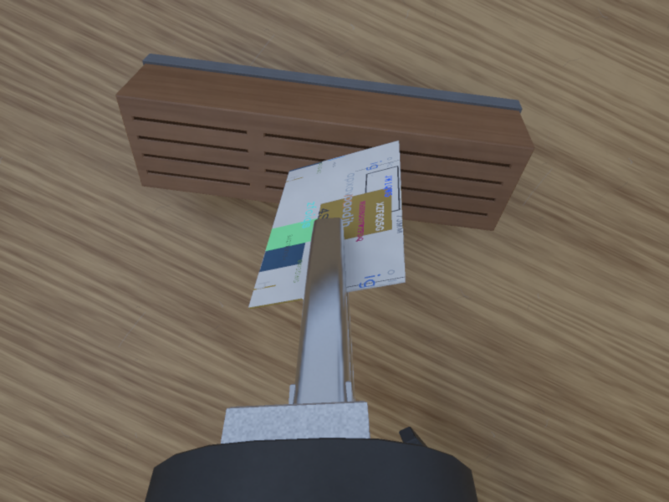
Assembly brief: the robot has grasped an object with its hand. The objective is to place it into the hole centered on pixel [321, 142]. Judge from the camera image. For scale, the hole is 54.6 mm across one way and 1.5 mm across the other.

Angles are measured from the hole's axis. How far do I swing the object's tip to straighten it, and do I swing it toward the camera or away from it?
2.7°, toward the camera

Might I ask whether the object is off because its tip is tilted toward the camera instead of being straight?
No

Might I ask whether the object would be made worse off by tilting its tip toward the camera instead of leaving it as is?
No

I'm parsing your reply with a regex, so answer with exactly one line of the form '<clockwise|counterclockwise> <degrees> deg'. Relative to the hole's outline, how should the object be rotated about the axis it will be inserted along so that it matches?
clockwise 25.4 deg

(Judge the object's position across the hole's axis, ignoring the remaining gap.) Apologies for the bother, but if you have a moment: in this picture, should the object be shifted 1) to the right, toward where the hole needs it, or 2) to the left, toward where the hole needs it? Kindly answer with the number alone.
2

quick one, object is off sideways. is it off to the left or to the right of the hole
to the right

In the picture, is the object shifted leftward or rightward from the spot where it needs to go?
It's shifted rightward.

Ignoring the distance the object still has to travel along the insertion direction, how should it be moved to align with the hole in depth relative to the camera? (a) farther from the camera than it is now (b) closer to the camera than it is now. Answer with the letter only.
b

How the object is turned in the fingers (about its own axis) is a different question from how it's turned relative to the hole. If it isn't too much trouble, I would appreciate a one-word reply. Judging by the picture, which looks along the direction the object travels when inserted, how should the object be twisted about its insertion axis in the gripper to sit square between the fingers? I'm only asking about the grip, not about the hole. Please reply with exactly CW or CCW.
CW
